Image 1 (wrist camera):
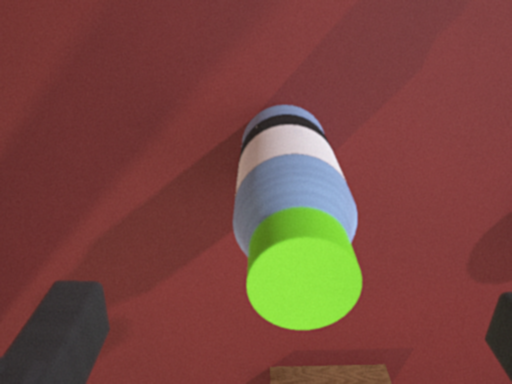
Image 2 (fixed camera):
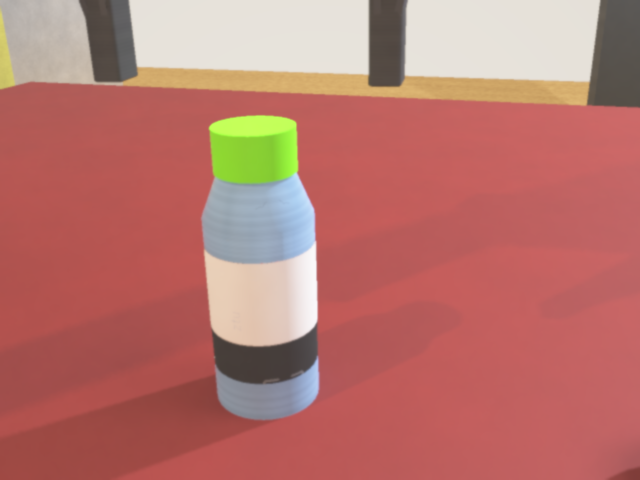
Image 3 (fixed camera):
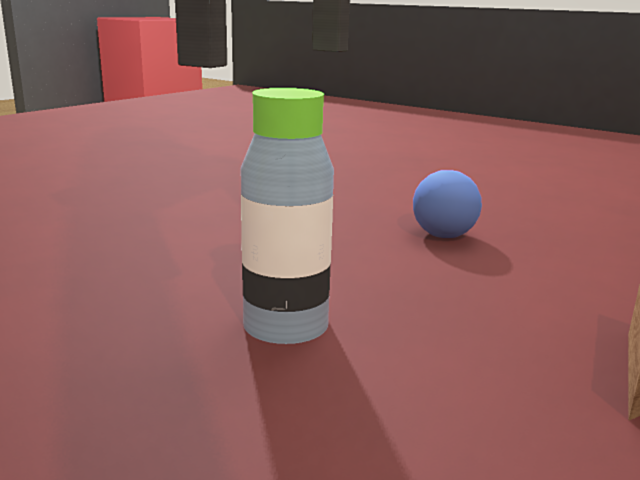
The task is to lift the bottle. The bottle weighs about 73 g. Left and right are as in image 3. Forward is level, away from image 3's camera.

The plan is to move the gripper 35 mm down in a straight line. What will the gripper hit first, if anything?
Nothing
